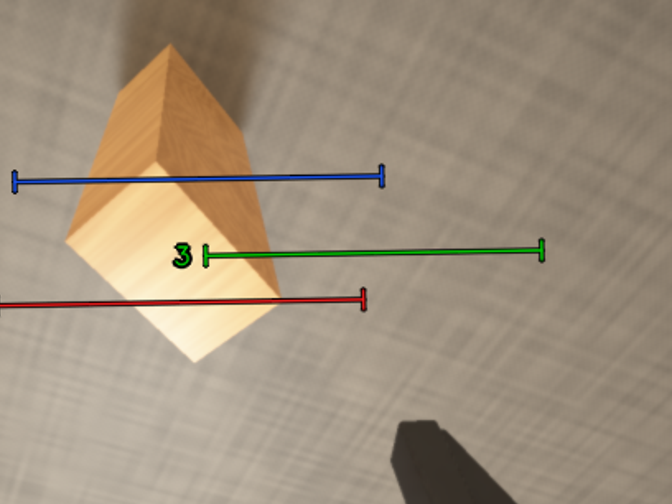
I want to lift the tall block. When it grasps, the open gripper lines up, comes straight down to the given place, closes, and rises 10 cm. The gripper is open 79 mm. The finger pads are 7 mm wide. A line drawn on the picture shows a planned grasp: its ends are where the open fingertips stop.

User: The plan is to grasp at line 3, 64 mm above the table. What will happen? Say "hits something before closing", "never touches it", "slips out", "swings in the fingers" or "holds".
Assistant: hits something before closing
